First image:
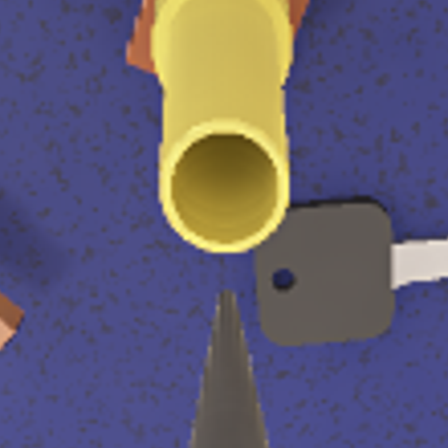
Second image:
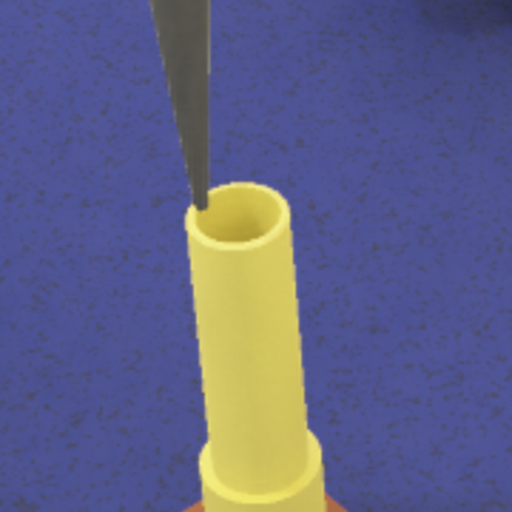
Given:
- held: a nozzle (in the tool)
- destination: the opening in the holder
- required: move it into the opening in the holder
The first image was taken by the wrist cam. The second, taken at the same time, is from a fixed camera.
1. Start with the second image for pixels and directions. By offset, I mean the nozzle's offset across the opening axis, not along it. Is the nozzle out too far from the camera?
No
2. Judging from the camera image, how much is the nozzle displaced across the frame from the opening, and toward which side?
5.4 mm toward the left
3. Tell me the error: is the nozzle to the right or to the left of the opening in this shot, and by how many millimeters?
To the left, 5.4 millimeters
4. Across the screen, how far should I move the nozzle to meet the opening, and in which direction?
5.4 mm to the right
